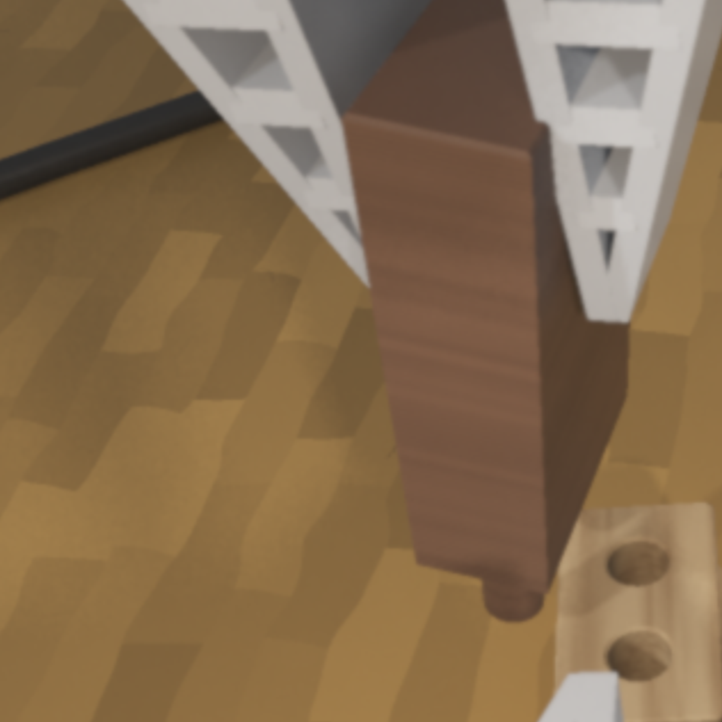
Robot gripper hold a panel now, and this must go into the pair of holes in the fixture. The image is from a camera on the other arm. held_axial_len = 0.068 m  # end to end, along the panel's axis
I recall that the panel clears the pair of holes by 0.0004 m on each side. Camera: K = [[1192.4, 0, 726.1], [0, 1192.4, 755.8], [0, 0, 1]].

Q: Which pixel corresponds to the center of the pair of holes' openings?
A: (638, 605)

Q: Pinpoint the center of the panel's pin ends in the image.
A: (533, 557)

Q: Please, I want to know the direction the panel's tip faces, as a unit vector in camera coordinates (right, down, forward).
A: [-0.10, 0.55, 0.83]

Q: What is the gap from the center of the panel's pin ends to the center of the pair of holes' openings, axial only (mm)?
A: 6

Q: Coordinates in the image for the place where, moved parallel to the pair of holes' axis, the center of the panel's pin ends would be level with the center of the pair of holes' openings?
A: (539, 586)

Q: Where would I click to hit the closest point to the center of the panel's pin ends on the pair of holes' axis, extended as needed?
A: (634, 576)

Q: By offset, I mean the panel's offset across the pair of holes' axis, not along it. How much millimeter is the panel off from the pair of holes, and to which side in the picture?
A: 13 mm to the left

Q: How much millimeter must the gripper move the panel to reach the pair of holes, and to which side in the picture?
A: 13 mm to the right

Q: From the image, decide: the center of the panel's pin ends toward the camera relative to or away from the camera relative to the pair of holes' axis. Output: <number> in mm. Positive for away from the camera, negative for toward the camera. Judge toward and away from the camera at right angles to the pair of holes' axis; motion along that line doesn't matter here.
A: +6

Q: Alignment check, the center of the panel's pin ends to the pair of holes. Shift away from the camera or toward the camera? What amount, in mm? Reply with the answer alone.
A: 6 mm toward

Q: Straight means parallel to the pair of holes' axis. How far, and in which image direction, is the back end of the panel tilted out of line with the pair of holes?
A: 7° to the right

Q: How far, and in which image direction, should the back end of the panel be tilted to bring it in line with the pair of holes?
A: 7° to the left

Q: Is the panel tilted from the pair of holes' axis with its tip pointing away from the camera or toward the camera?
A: away

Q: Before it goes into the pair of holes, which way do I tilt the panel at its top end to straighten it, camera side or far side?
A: Far side

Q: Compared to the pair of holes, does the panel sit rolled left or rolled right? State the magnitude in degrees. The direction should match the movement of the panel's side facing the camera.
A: 15 deg left
